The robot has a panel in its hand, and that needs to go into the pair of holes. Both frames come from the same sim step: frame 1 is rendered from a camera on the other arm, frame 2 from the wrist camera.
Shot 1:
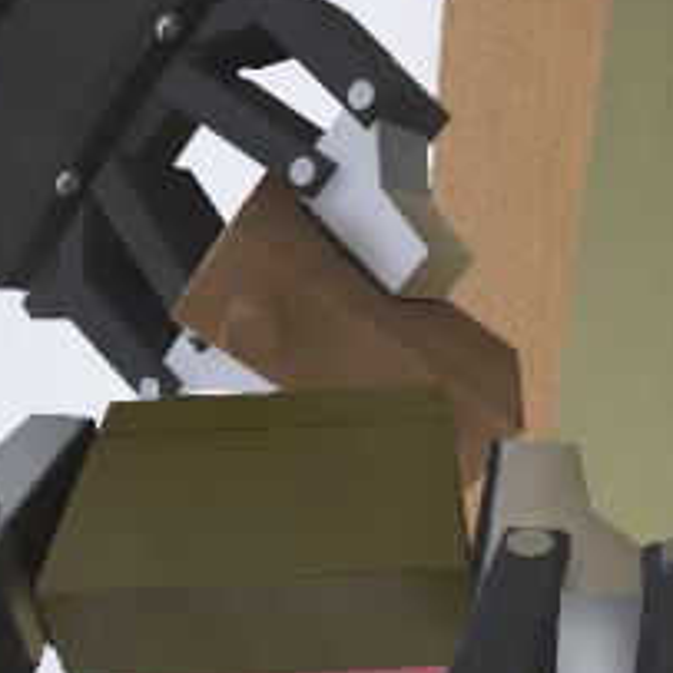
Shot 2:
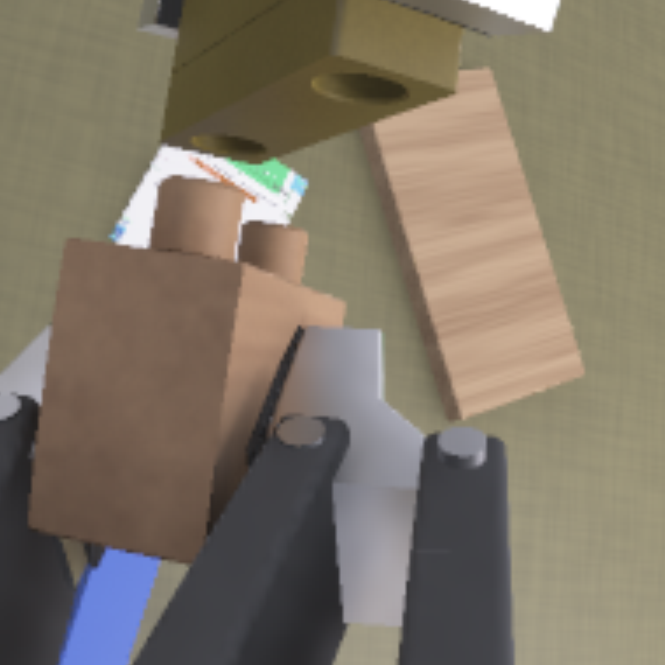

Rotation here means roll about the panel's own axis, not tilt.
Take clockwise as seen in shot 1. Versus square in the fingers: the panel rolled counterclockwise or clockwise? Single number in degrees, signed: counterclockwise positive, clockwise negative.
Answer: -0.2

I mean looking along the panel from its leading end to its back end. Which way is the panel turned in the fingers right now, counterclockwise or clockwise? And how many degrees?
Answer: Clockwise, 0.2°
